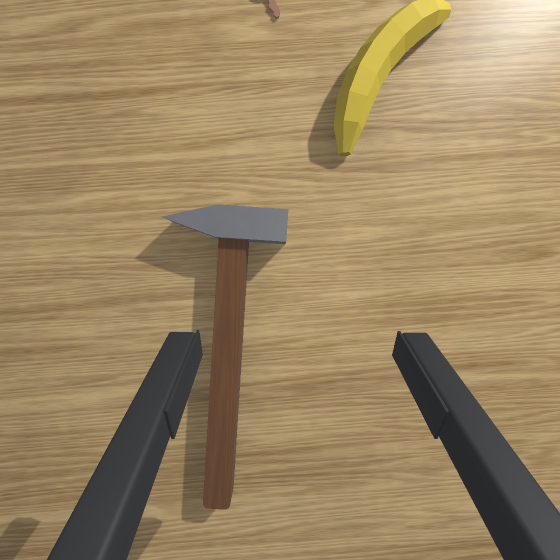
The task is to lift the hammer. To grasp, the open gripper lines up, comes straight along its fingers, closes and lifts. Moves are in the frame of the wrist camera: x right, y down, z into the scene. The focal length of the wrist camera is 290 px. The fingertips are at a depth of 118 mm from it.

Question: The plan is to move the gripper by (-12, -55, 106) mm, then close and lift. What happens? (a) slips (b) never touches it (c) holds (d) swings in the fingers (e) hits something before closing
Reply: e

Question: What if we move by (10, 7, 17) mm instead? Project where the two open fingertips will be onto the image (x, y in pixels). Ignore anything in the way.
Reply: (232, 350) and (402, 350)

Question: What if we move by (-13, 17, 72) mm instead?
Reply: (212, 344) and (332, 344)
